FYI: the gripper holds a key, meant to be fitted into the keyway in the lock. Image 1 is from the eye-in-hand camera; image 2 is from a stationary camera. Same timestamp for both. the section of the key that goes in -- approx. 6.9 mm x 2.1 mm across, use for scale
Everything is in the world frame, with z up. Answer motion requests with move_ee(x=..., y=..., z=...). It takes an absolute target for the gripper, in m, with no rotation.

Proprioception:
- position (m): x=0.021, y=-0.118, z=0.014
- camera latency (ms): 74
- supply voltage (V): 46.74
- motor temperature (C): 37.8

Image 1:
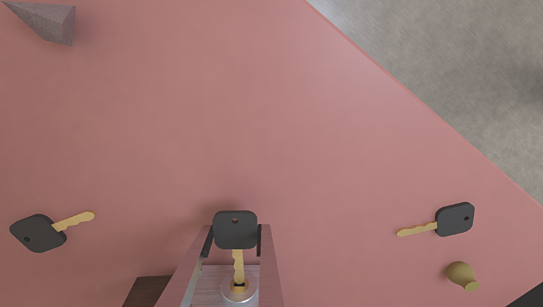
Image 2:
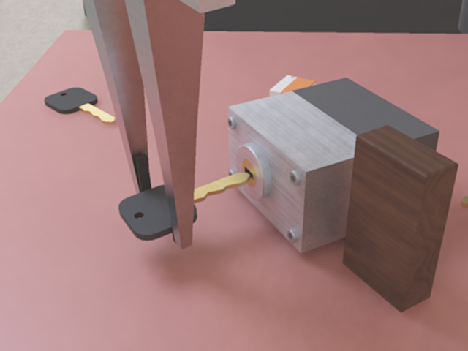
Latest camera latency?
74 ms
